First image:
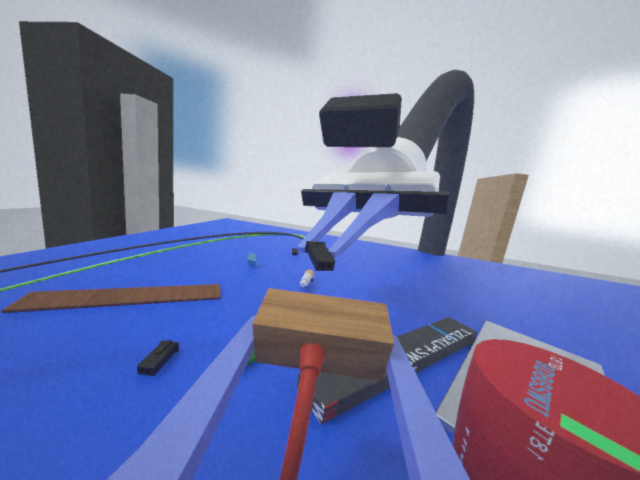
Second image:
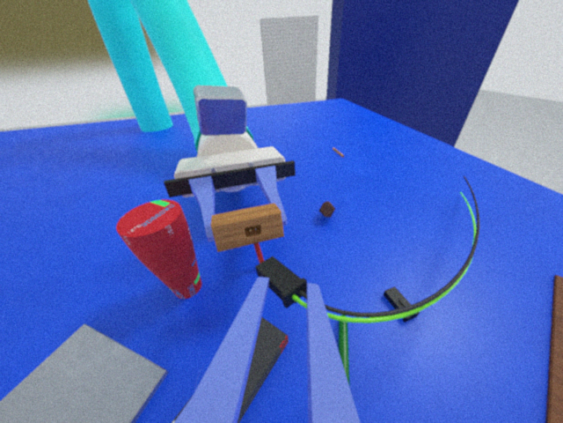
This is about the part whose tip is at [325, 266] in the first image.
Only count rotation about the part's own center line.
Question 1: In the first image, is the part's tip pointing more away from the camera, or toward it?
Toward
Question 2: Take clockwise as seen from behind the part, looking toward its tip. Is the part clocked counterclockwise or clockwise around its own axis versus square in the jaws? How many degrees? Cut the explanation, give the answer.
16 degrees counterclockwise
